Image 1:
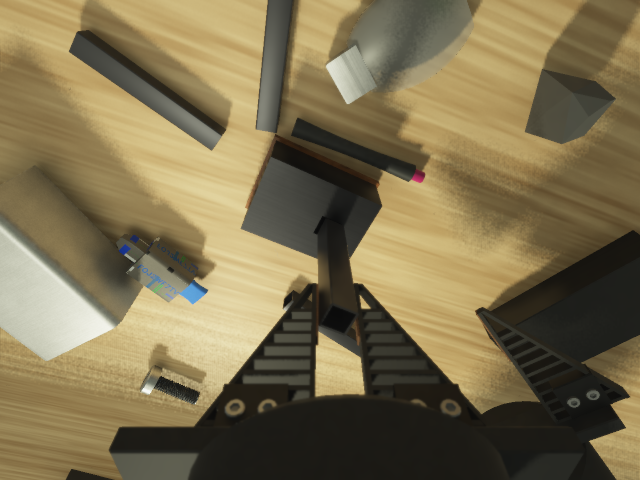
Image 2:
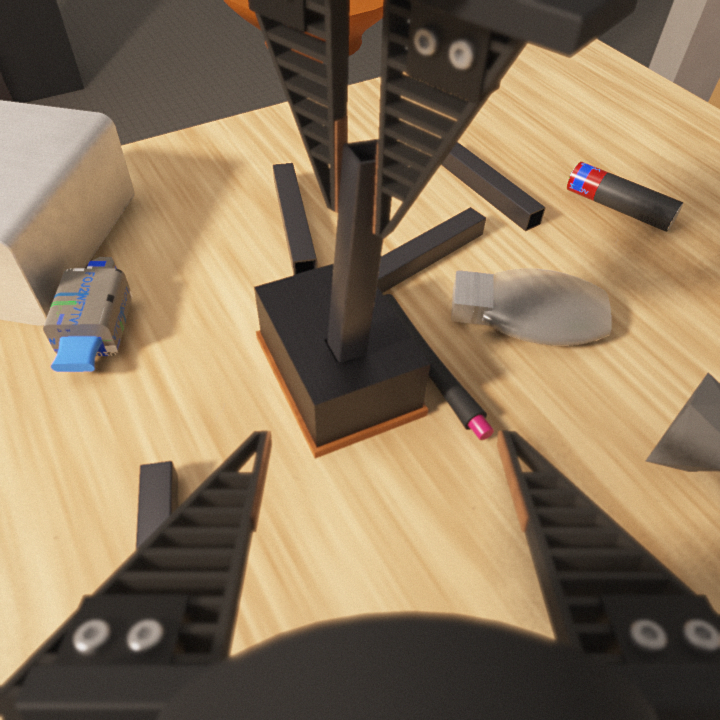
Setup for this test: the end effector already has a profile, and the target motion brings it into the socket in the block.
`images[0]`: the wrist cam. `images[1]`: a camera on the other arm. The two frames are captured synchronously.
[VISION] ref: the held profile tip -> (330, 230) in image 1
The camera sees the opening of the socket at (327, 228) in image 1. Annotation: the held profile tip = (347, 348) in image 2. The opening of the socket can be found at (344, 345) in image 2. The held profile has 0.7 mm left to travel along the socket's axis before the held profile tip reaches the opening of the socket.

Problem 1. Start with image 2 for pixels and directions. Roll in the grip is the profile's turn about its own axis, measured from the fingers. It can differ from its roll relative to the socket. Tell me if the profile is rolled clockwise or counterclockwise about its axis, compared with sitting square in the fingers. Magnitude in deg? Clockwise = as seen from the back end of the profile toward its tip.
26 degrees clockwise
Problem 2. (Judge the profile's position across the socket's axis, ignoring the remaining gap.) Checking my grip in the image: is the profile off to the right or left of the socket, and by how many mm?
Right, 0.7 mm
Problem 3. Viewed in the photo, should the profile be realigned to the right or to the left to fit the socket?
Left
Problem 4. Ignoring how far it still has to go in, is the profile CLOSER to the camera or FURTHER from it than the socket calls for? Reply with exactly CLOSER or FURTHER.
CLOSER
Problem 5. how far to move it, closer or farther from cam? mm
farther, 1.5 mm
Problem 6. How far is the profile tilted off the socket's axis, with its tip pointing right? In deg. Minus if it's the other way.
-4
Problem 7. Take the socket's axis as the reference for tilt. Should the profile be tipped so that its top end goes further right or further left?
left
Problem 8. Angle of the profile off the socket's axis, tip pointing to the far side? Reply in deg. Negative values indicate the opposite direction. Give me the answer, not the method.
-4
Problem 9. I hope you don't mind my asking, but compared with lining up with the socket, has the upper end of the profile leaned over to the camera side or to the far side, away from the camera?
Far side
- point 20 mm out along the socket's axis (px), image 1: (328, 251)
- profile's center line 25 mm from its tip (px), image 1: (332, 255)
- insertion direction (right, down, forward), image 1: [0.00, -0.52, 0.85]
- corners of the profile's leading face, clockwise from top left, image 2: (326, 341), (354, 334), (367, 354), (338, 362)
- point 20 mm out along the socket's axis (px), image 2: (345, 302)
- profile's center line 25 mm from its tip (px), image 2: (353, 288)
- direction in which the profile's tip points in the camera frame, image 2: [-0.09, 0.68, 0.73]
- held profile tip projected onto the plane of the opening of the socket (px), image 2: (347, 349)
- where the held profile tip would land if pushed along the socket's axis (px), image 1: (330, 229)
